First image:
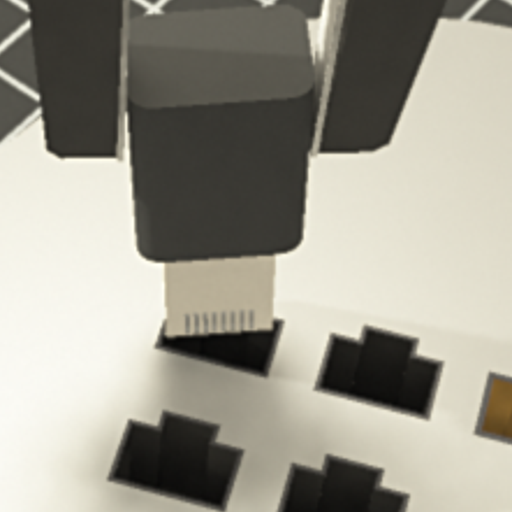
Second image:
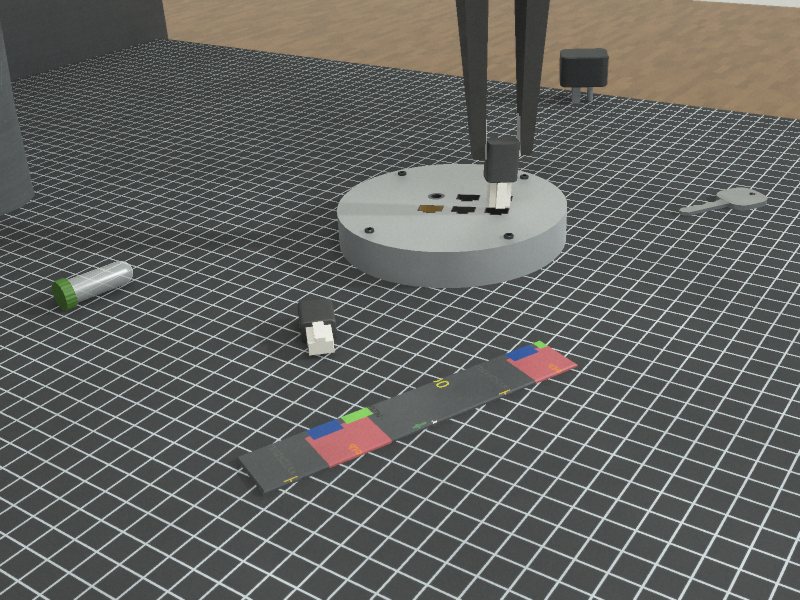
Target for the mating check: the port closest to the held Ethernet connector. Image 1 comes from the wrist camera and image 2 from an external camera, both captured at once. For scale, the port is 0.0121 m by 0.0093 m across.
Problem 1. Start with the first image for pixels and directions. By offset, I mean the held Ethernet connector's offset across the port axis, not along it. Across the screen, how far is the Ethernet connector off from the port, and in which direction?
0.6 mm to the left

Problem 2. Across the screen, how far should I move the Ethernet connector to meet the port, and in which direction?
0.6 mm to the right

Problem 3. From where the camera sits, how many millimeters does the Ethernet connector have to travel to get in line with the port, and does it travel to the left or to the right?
0.6 mm, to the right

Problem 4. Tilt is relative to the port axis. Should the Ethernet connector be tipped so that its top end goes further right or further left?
right

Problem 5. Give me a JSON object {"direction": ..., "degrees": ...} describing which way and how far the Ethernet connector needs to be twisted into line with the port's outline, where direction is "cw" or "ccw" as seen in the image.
{"direction": "cw", "degrees": 19.7}

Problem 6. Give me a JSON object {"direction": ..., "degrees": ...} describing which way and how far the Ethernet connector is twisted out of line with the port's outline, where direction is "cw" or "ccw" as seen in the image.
{"direction": "ccw", "degrees": 19.7}

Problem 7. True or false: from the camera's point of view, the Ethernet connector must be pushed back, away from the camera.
False
